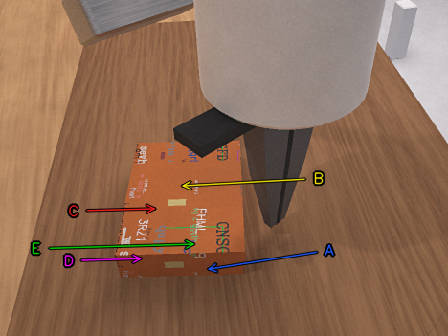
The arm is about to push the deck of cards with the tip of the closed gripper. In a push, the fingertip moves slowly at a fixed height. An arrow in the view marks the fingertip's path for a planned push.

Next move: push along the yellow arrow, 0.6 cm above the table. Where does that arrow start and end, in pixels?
From [304, 179] to [183, 185]

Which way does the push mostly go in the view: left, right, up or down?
left

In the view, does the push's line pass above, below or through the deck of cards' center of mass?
Above it

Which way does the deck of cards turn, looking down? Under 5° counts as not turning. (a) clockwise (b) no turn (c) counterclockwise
c
